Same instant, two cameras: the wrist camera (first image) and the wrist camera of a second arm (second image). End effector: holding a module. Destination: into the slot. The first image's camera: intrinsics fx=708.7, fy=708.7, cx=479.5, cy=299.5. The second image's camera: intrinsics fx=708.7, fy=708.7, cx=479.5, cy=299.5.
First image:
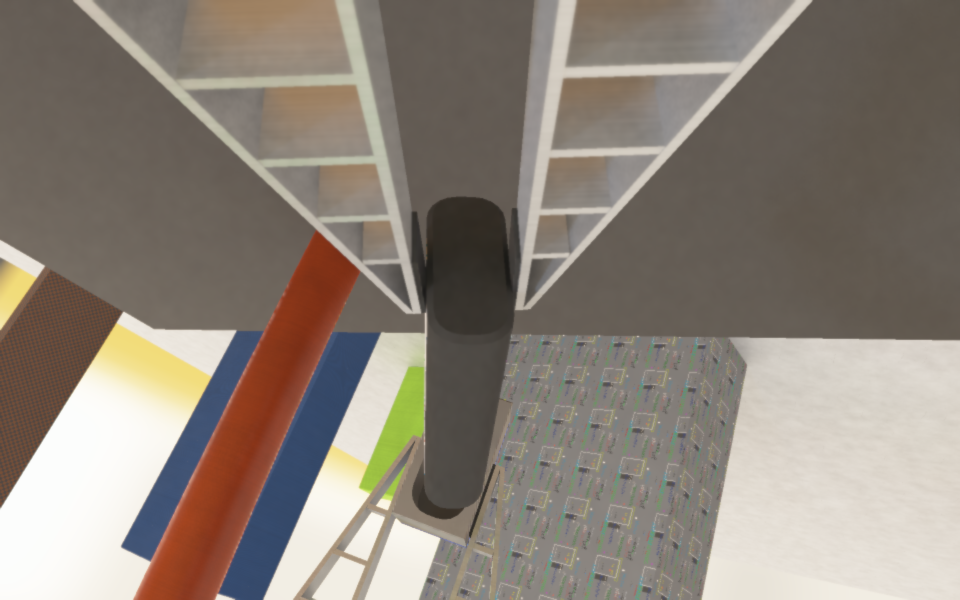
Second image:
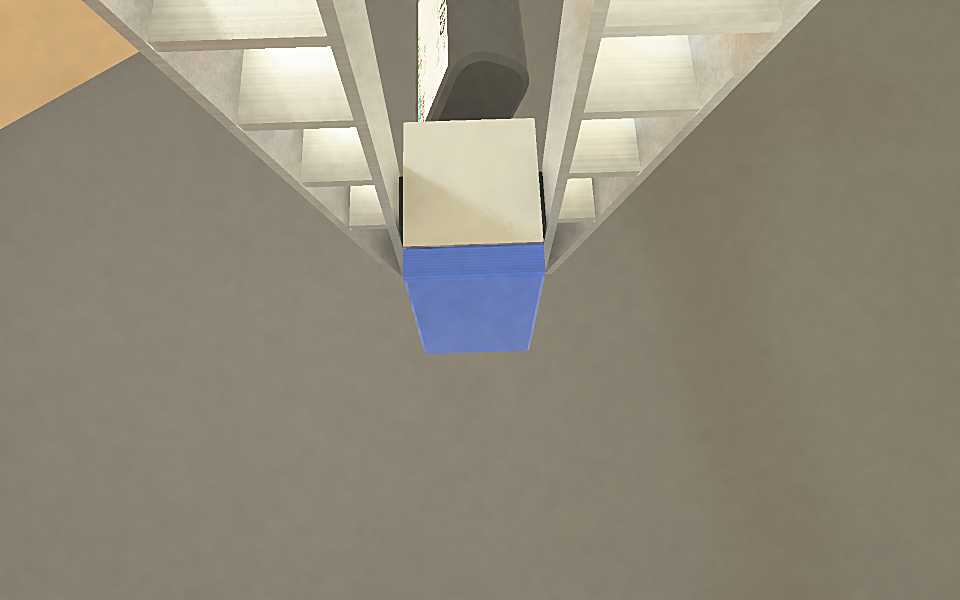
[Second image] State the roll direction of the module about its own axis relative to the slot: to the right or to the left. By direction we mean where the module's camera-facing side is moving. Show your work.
Across its tip, its midline runs from (438, 120) to (498, 136)
Matched to the slot, that would run from (436, 129) to (501, 127)
So it's rolled about 22° to the right
Final answer: right
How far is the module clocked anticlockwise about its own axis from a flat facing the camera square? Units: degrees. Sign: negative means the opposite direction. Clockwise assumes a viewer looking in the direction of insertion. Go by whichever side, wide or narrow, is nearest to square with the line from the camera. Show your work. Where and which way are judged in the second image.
Across its tip, its midline runs from (438, 120) to (498, 136)
Square to the camera, that would run from (436, 130) to (501, 126)
So it's rolled about 23° anticlockwise
Final answer: 23
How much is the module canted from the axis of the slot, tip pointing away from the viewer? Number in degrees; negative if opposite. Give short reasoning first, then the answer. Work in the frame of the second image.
Tip at (469, 128)
30 mm back along its center line: (464, 41)
If it were straight, that would be at (465, 16)
The difference has a component of 21.8 px away from the viewer
At about 3.04 px/mm, that's 21.8 / 3.04 = 7.2 mm
Its tail end leans asin(7.2 / 30) = 14° that way, so its tip points toward the viewer
Final answer: -14
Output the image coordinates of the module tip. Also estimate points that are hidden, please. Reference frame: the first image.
(452, 447)
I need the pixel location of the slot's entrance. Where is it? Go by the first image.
(453, 455)
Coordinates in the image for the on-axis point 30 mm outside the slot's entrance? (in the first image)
(450, 434)
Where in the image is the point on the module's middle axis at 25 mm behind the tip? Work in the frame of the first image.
(455, 406)
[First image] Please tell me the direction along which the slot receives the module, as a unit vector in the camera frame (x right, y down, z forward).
[0.00, 0.40, 0.92]
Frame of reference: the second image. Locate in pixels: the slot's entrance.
(471, 181)
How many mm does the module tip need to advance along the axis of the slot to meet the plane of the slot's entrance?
12.8 mm
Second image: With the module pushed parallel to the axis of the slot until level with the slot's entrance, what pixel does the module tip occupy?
(470, 181)
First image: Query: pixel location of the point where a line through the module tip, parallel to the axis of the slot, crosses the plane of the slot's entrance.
(453, 455)
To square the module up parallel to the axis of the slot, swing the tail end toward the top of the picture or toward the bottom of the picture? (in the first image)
down
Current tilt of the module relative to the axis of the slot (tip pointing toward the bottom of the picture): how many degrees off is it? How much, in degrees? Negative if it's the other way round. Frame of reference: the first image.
13
